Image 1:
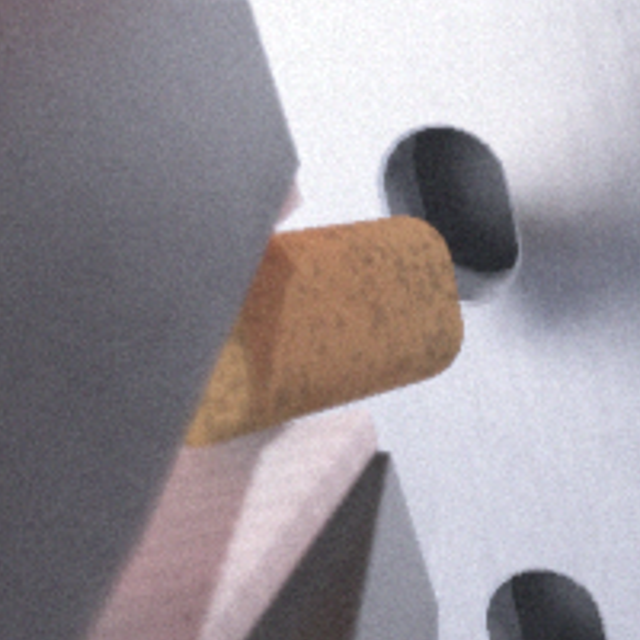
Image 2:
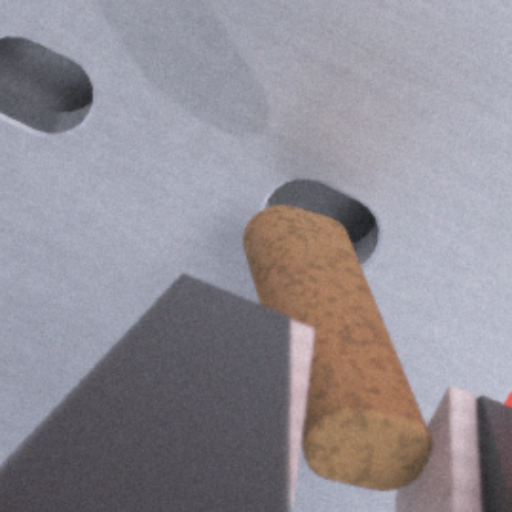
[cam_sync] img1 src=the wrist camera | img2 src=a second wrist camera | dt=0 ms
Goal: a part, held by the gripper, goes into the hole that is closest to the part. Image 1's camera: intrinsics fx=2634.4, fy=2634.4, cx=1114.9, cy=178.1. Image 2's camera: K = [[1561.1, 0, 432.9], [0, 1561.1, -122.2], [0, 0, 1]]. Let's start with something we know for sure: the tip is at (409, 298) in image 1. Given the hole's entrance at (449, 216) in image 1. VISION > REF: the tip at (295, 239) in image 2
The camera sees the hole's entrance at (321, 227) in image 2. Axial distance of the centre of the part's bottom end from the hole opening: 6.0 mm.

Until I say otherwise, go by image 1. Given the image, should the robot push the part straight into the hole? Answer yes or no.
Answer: No. Swing the part's tail end 2 degrees right and 15 degrees toward the bottom of the picture, pivoting on its tip. Twist it 4 degrees clockwise, as seen from its tail end. Shift the part 2 mm toward the top of the picture. Then push it straight in.

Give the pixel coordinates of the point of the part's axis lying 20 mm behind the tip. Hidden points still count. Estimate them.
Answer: (236, 335)

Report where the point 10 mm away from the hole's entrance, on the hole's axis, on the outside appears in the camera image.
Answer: (386, 278)

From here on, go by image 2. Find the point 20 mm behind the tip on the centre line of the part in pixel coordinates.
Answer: (353, 403)

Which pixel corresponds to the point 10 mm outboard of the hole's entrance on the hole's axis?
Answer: (317, 284)

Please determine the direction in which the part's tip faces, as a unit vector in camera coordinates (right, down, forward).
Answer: [-0.26, -0.31, 0.91]

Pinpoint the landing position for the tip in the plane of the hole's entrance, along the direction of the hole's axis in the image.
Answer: (299, 207)

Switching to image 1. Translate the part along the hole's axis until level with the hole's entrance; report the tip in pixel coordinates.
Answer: (445, 260)

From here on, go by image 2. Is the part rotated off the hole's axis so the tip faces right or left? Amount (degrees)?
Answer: Left, 14 degrees

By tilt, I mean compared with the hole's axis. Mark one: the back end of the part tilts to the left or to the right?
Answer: right
